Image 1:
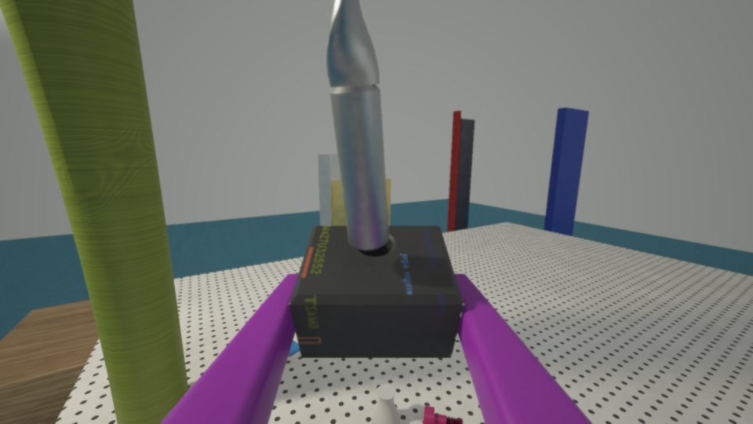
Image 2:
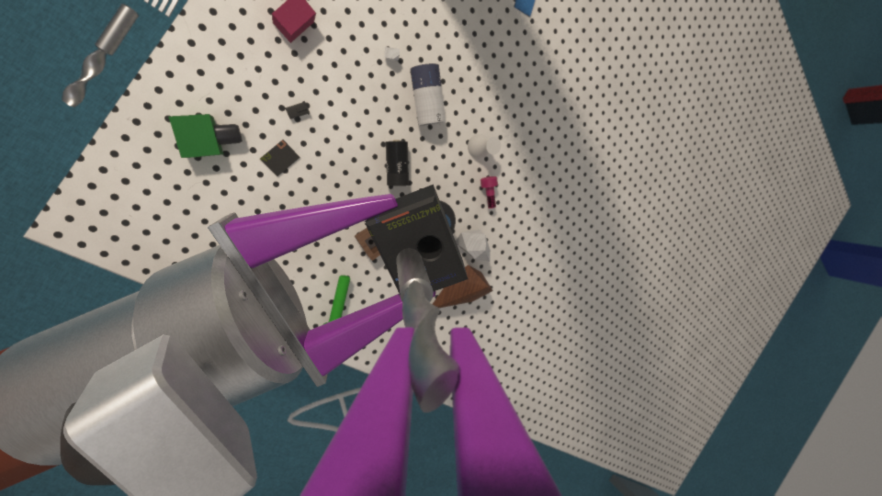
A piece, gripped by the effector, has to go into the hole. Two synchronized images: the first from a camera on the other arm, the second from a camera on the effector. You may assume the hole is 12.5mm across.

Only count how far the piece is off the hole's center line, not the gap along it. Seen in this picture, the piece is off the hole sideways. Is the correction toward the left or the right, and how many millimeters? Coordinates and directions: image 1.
Toward the right, 2 mm

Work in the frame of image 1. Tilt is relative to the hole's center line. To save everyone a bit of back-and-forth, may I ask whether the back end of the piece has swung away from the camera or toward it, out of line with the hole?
Away

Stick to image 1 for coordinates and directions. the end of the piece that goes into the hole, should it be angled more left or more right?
left

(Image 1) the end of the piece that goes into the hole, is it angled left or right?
right

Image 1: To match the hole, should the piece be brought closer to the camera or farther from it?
Farther

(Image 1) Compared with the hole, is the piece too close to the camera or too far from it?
Too close
